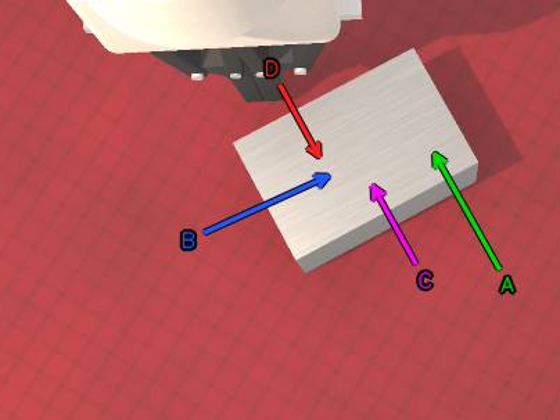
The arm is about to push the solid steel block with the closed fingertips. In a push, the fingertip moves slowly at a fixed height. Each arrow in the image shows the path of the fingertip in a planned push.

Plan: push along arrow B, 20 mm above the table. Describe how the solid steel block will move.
It slides along with almost no turn.
